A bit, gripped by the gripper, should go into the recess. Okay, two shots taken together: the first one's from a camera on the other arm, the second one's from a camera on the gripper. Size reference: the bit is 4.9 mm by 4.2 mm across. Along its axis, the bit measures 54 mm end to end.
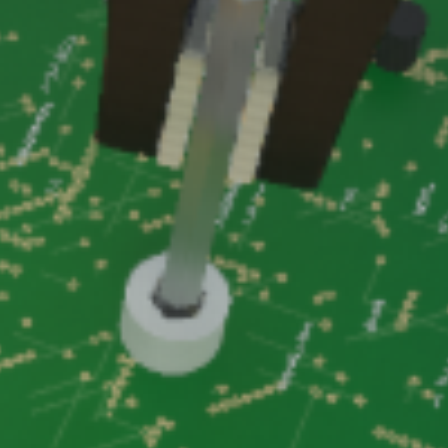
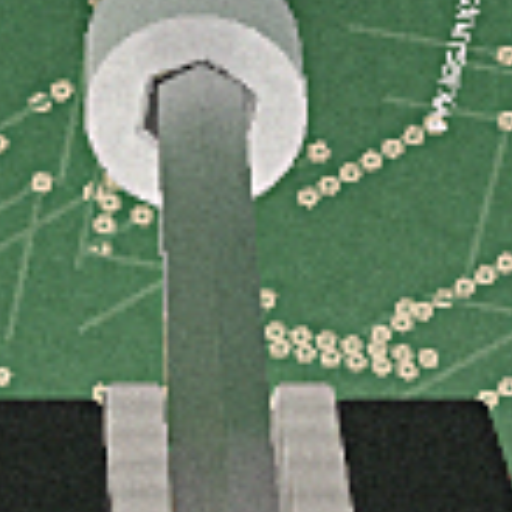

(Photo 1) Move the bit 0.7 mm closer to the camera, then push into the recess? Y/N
No. Roll the bit 10.5 deg clockwise, as seen from its tail end. Then make that move, and slide it straight in.
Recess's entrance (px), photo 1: [177, 296]
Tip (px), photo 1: [180, 290]
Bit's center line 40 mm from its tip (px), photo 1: [227, 68]
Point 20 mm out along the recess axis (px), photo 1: [200, 192]
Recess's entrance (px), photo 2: [196, 114]
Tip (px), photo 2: [199, 104]
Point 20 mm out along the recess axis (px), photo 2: [209, 337]
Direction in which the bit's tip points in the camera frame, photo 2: [0.02, -0.34, 0.94]
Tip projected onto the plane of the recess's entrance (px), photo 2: [199, 102]
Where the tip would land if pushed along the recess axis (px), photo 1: [180, 291]
